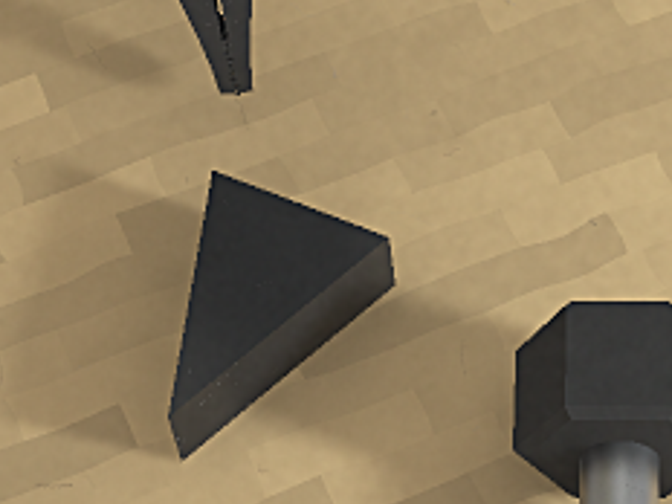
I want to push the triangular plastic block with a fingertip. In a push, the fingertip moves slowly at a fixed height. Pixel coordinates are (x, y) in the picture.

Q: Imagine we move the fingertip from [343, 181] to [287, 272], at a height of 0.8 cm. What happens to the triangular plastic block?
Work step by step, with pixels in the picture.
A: In the picture, it goes mostly down.
The center of mass is at [263, 296]. Projected to the push's height, it's at [265, 306].
The push's line passes through the center of mass.
Pushing down, through the center of mass, slides it with almost no turn.
Answer: It slides along with almost no turn.
